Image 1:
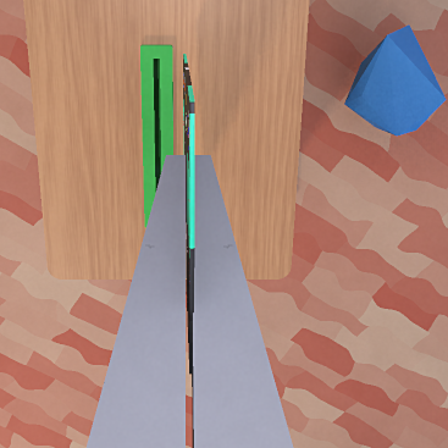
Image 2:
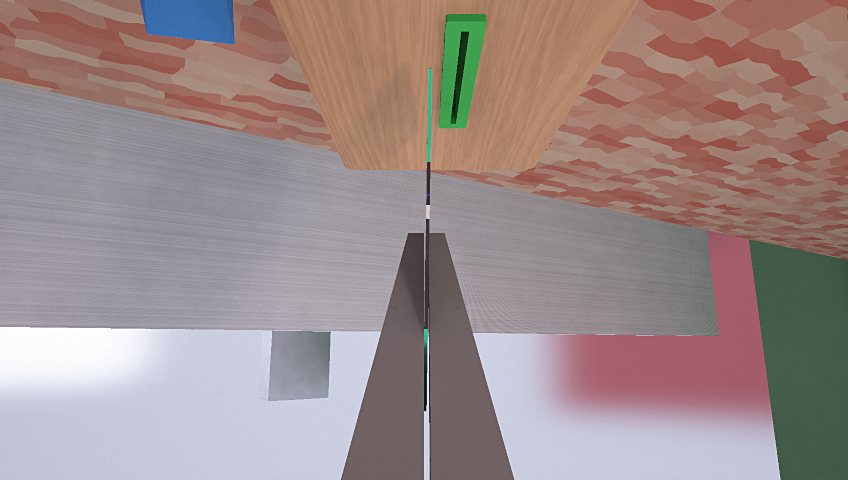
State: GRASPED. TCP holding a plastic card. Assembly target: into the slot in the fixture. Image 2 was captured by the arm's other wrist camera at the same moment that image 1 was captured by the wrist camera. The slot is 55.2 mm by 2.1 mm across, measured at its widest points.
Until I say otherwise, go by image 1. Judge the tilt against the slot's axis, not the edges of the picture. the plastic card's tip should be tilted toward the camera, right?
yes
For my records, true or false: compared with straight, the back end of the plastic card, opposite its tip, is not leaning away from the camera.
True
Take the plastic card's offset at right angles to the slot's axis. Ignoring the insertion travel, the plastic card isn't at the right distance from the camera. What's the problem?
It's too close to the camera.
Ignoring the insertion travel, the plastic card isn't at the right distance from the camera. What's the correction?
Move it farther from the camera.
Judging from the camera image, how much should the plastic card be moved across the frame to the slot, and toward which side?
8.7 mm toward the left
